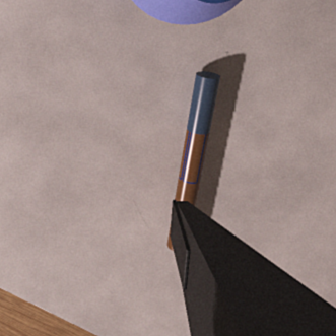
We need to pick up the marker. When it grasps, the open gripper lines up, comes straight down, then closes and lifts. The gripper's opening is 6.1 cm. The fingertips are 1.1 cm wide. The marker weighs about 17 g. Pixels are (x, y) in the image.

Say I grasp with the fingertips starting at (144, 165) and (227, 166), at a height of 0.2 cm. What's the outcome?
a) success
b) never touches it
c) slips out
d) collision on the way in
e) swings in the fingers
a
